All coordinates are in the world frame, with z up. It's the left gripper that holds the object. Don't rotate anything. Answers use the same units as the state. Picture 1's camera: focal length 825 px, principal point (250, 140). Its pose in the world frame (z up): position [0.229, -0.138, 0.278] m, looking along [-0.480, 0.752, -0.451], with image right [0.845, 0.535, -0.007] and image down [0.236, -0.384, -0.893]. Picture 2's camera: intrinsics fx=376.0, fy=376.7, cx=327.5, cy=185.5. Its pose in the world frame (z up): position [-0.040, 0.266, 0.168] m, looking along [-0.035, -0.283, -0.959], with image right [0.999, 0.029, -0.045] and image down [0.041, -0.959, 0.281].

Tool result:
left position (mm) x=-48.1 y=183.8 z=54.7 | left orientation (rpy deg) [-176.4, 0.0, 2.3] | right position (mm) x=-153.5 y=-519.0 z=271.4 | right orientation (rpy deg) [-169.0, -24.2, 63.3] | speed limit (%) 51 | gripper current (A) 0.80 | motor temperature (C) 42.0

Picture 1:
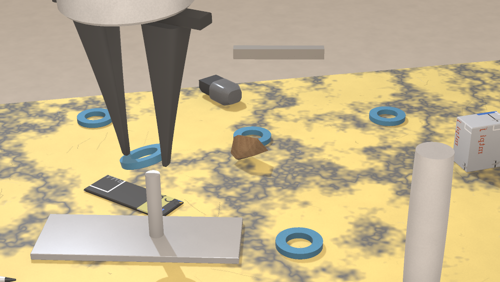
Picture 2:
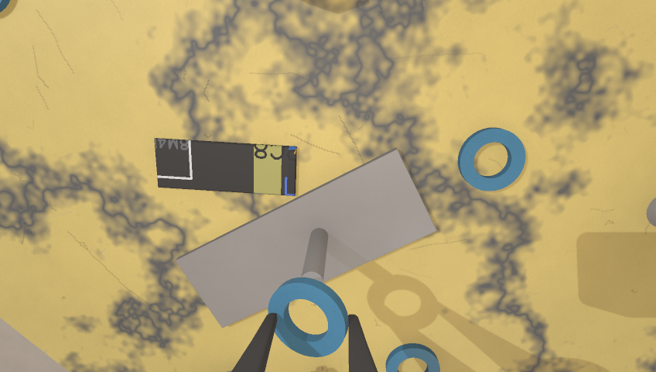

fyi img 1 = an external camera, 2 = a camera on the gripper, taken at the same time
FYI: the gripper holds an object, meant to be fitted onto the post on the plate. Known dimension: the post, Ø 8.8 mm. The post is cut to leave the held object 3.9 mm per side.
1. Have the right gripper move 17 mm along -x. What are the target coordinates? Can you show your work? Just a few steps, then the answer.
Now at x=-153.5 y=-519.0 z=271.4
Move by x=-17.0 y=0.0 z=0.0
x: -153.5 - 17.0 = -170.5
y: -519.0 + 0.0 = -519.0
z: 271.4 + 0.0 = 271.4
Answer: x=-170.5 y=-519.0 z=271.4
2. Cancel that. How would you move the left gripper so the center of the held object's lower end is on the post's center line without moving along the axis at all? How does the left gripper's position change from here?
x=-0.5 y=5.6 z=0.0
